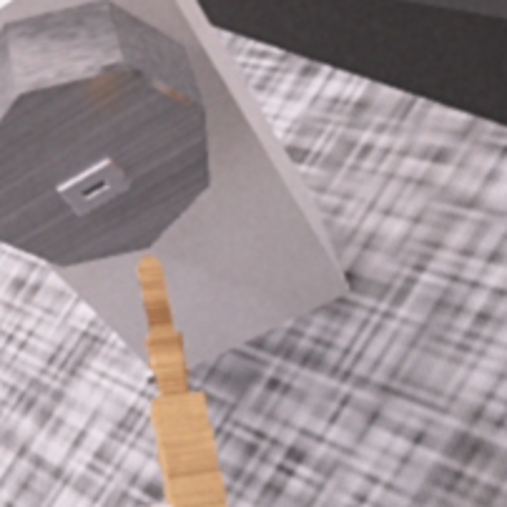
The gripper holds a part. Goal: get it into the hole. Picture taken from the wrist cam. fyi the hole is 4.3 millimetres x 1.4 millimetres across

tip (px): (146, 255)
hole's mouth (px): (94, 189)
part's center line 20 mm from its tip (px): (168, 366)
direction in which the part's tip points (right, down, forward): [-0.14, -0.91, 0.39]
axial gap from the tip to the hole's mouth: 17.2 mm
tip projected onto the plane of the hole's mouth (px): (128, 182)
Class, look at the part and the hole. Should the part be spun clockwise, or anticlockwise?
anticlockwise
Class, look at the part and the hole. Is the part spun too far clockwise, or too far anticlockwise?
clockwise
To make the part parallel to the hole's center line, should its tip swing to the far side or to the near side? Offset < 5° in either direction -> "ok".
far side
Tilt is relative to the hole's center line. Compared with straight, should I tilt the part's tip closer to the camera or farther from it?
Farther from the camera.
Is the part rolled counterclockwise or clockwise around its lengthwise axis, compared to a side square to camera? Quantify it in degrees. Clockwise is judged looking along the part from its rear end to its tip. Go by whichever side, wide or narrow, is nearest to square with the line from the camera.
Can't tell exactly from this view: probably between 31.0° clockwise and 4.0° counterclockwise. I'd look again from closer, or from another side.
